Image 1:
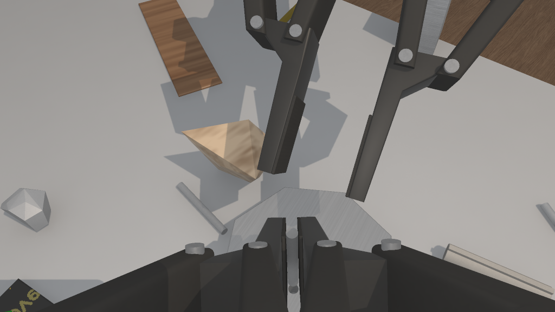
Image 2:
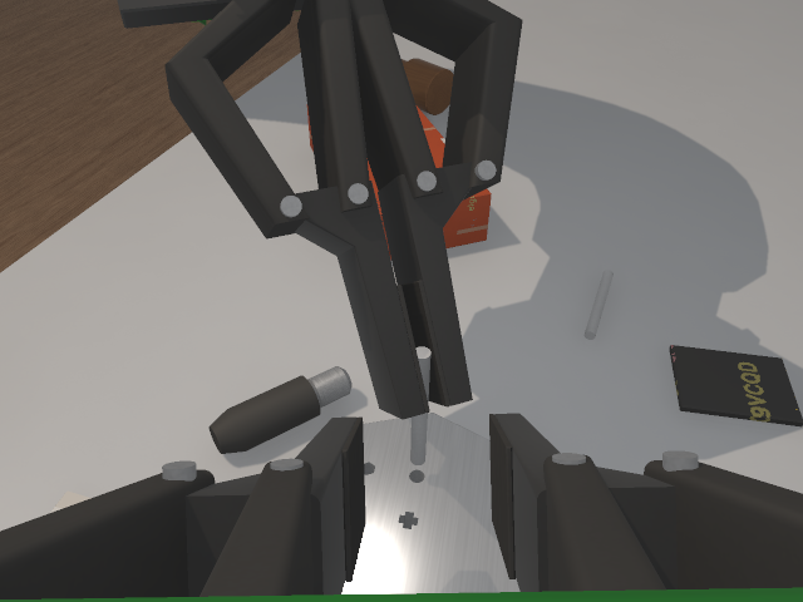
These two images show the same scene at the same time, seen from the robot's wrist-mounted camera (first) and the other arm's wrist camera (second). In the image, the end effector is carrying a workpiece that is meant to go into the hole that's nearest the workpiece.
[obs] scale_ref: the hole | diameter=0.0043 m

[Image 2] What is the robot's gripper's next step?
It's lined up and straight, so push it straight in.
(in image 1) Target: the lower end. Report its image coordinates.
[293, 281]
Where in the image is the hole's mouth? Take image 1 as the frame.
[293, 288]
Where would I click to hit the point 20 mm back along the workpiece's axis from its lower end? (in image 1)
[292, 260]
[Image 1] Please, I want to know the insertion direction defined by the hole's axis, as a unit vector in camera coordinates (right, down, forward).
[0.04, 0.64, 0.77]
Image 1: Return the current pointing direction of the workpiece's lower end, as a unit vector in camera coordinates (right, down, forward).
[0.04, 0.64, 0.77]
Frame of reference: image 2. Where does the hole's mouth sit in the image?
[416, 476]
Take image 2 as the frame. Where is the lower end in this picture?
[417, 459]
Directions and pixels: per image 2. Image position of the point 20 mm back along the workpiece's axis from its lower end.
[419, 410]
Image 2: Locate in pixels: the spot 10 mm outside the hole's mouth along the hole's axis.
[417, 454]
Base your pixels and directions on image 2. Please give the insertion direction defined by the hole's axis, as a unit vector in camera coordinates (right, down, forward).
[-0.01, 0.76, 0.65]
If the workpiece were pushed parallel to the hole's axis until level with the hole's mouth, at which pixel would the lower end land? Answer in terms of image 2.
[417, 476]
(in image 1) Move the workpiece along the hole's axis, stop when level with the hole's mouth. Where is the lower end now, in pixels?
[293, 288]
